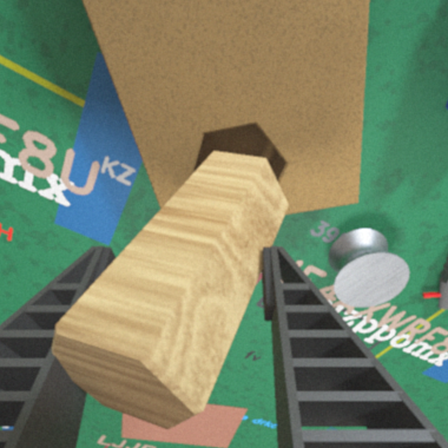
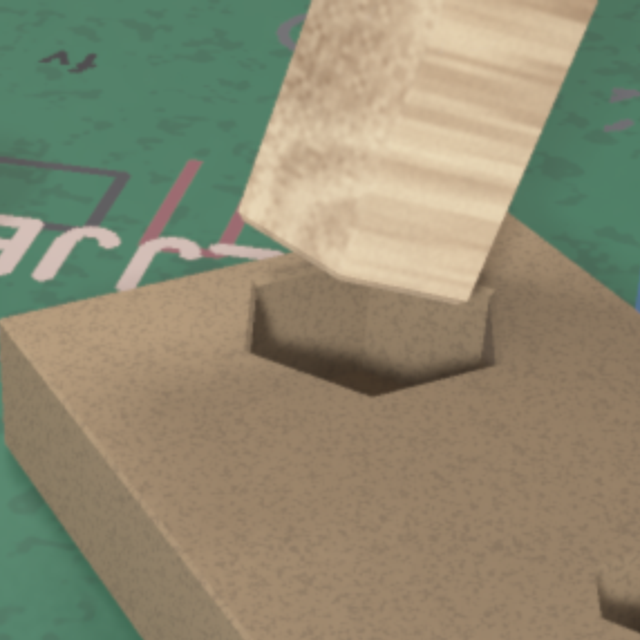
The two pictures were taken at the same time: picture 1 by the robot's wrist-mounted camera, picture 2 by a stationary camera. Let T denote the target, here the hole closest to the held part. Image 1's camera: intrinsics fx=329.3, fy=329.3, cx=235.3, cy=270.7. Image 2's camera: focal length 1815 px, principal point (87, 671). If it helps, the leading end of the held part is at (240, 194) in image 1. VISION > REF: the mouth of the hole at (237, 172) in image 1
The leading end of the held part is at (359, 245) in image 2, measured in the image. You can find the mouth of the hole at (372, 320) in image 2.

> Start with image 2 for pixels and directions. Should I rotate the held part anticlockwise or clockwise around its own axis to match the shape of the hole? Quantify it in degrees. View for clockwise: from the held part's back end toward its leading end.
11° anticlockwise

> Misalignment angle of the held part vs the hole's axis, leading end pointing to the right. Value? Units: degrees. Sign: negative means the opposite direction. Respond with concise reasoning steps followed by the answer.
Leading end at (359, 245)
30 mm back along its center line: (445, 26)
If it were straight, that would be at (378, 26)
The difference has a component of 67.2 px to the right
At about 8.07 px/mm, that's 67.2 / 8.07 = 8.3 mm
Its back end leans asin(8.3 / 30) = 16° that way, so its leading end points to the left
=> -16

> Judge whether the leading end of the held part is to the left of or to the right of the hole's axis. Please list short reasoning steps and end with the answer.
Leading end at (359, 245), hole at (372, 320)
Gap along the axis ≈ 8.8 mm
Pushed straight in, it lands at (354, 303)
Its miss has a component of 20.1 px to the left
Scale that way ≈ 7.35 px/mm
Offset = 20.1 / 7.35 = 2.7 mm
=> Left

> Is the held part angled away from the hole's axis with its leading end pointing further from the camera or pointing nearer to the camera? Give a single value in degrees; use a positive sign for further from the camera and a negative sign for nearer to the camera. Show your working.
If it were straight, the held part would be seen about 62° from end-on
It's seen about 74° from end-on
Its back end leans 74 - 62 = 12° further from the camera, so its leading end points nearer to the camera
=> -12

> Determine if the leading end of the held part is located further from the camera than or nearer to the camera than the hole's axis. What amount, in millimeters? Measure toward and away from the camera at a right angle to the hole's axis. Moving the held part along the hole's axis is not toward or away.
4.2 mm further

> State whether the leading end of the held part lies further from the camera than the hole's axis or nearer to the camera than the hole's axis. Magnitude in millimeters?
4.2 mm further
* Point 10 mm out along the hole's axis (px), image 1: (237, 184)
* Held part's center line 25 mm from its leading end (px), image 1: (216, 233)
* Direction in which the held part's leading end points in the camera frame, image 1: [0.32, -0.66, 0.68]
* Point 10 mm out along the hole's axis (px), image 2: (379, 253)
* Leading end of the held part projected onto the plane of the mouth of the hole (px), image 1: (240, 184)
